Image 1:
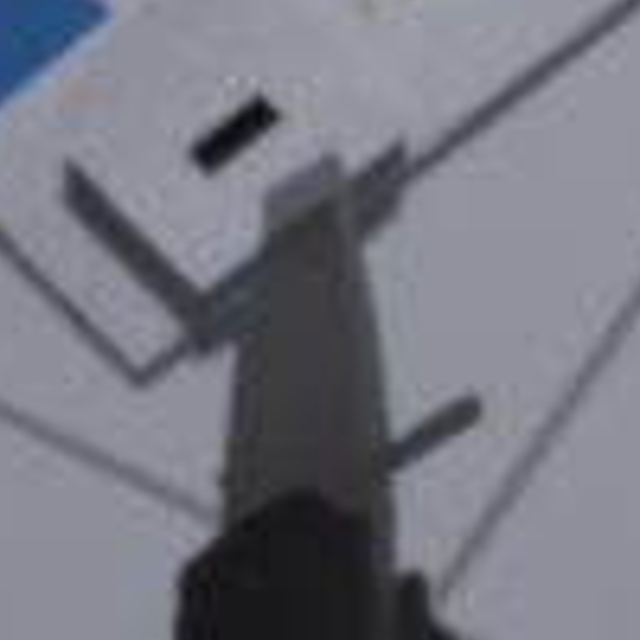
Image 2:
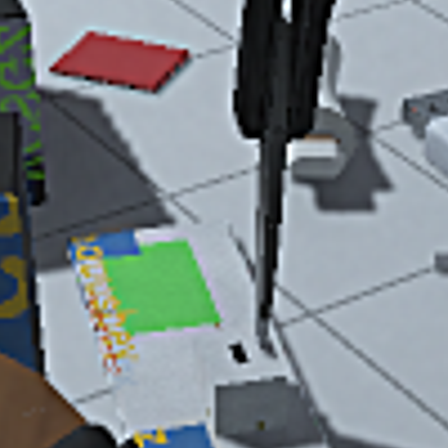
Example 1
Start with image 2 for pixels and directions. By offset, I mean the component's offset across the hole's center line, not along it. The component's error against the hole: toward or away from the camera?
Away

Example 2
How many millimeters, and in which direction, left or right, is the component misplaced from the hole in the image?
3.2 mm, right

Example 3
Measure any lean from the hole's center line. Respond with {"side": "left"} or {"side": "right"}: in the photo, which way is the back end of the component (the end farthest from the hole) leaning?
{"side": "right"}

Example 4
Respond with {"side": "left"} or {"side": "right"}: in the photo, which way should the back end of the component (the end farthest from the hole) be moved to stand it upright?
{"side": "left"}
